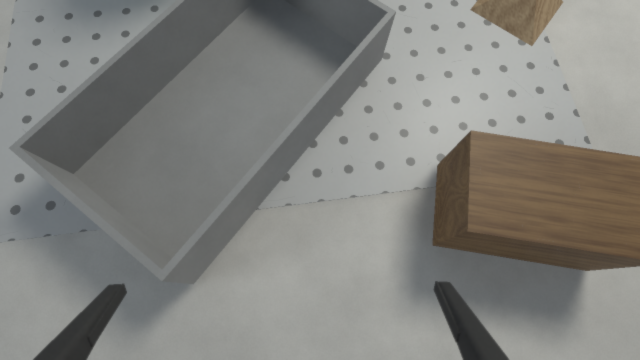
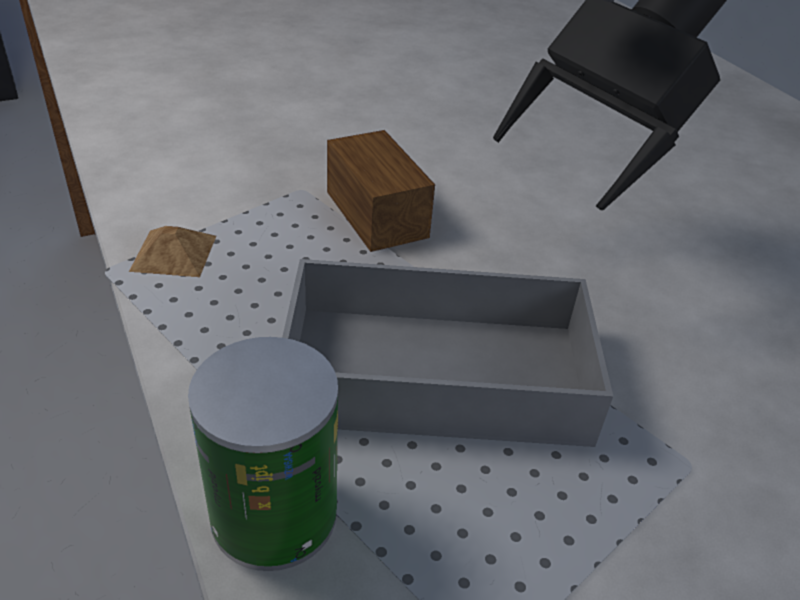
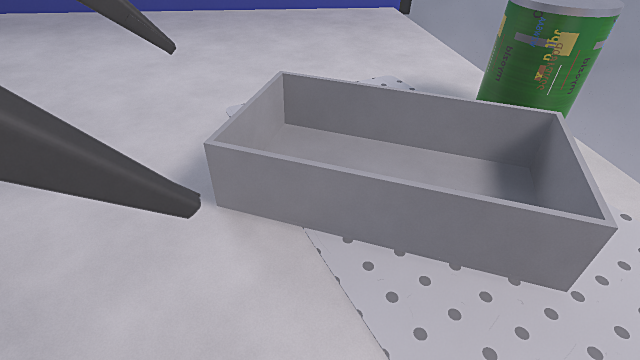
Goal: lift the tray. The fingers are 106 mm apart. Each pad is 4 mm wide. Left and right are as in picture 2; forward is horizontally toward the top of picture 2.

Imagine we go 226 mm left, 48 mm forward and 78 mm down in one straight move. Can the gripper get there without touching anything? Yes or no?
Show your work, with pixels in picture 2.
Path of the gripper's tip: [544, 172] to [255, 209]
Height above the table: 106 mm to 28 mm
Nothing is in the way.
Answer: Yes
